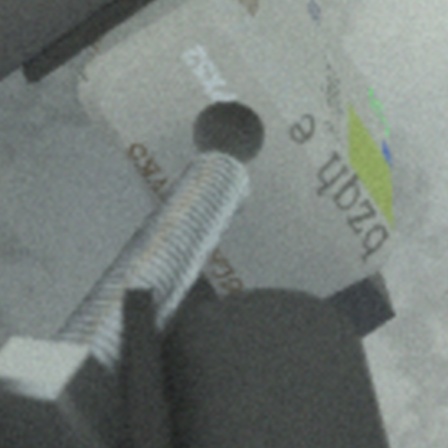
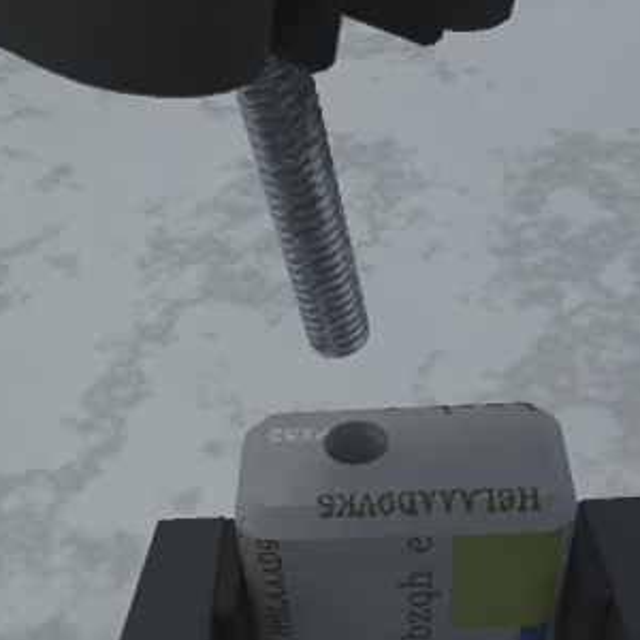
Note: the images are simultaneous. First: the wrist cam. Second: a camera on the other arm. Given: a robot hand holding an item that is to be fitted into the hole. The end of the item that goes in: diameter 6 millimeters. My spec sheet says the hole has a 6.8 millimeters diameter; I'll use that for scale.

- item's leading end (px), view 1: (218, 182)
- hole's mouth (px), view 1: (228, 134)
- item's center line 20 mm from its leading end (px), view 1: (133, 300)
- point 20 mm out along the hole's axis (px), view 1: (207, 241)
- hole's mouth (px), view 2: (356, 442)
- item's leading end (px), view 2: (339, 337)
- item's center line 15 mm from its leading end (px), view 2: (305, 205)
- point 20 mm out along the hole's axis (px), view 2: (346, 266)
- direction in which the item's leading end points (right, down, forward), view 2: [0.23, 0.52, 0.82]
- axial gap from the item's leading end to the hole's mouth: 12.2 mm
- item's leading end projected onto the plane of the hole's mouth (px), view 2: (346, 437)
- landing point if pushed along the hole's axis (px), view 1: (229, 121)

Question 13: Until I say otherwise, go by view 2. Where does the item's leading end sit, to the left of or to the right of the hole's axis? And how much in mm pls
left, 1.0 mm

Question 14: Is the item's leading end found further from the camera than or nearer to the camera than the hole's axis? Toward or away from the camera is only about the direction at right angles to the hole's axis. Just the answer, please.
further

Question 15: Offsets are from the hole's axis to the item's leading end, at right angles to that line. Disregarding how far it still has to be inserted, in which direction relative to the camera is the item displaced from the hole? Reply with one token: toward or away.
away

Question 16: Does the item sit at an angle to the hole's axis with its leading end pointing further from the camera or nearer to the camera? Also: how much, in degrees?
further, 10 degrees

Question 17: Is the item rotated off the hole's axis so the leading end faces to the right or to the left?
right

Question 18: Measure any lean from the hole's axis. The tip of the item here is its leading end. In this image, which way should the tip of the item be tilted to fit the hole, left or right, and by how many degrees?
Left, 8 degrees

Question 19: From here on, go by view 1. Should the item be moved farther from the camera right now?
Yes

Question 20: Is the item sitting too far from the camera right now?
No
